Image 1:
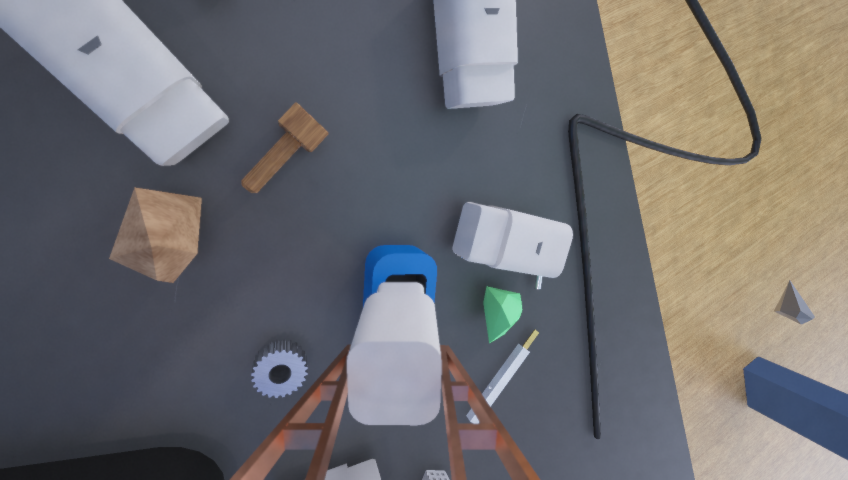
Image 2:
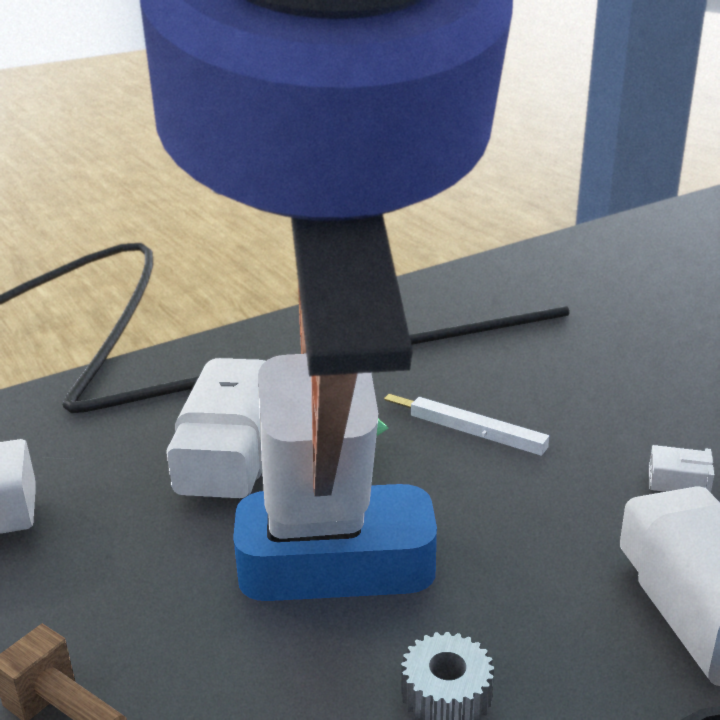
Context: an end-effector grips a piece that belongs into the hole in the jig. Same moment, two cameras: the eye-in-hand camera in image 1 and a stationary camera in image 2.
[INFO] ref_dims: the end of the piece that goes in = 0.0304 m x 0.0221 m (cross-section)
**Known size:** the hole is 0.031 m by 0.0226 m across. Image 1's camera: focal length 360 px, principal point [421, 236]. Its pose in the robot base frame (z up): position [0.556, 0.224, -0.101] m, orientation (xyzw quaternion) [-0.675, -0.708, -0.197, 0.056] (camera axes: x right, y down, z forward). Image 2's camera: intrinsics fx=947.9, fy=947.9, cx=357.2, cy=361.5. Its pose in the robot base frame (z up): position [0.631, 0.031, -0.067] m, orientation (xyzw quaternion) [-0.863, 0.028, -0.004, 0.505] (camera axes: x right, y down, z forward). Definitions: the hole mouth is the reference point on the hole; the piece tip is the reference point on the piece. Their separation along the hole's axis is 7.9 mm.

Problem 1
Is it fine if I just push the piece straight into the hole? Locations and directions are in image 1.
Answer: No. Tilt the piece's tail end 19° right, pivoting on its leading end. Twist it 4° clockwise, as seen from its tail end. Move the piece 4.5 mm right. Then push it straight in.
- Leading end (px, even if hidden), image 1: [400, 310]
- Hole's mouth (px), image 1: [404, 302]
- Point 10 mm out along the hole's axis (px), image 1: [410, 310]
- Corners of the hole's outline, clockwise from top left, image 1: [385, 274], [427, 273], [422, 328], [381, 332]
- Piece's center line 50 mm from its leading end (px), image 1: [395, 370]
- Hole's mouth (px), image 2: [313, 518]
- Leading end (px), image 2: [314, 508]
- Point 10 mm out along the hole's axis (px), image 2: [312, 494]
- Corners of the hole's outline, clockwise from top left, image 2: [268, 500], [358, 495], [361, 538], [266, 542]
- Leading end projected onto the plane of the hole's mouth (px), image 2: [315, 527]
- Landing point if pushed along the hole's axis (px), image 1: [396, 304]
